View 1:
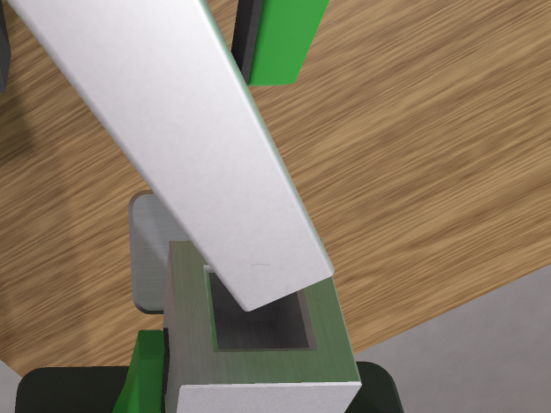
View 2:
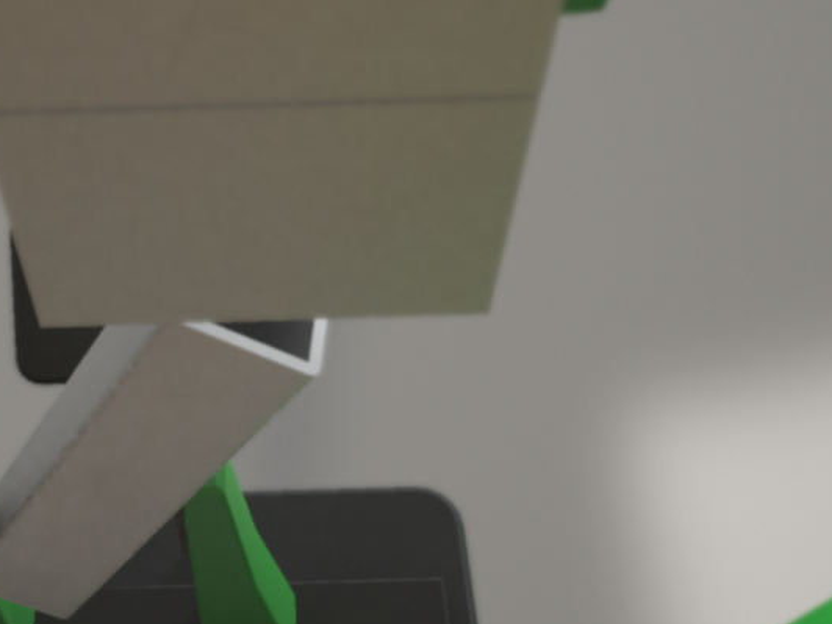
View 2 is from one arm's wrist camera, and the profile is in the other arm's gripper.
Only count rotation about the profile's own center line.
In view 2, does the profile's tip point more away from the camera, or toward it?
toward

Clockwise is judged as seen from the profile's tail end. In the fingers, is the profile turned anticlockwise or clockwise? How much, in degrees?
anticlockwise, 10.6 degrees

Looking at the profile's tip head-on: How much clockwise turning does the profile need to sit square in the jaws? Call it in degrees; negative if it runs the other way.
-10.6

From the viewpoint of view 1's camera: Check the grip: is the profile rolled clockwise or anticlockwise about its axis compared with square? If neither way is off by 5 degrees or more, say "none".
anticlockwise
